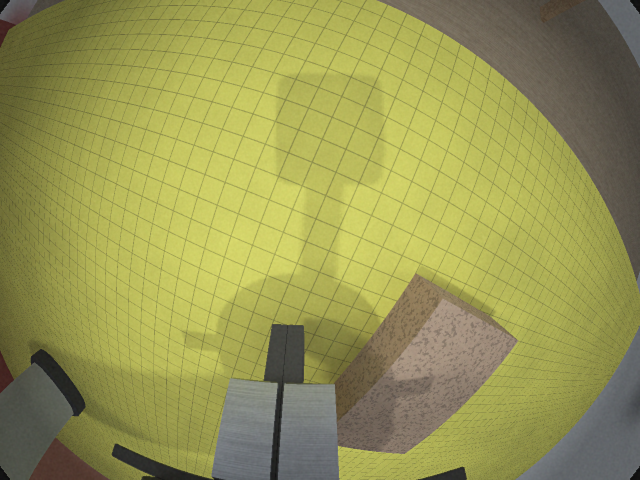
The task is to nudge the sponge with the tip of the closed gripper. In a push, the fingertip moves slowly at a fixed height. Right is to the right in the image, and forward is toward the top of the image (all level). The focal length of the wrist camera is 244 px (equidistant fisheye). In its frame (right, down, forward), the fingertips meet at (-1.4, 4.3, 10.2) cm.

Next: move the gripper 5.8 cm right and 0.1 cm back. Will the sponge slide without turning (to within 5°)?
No.
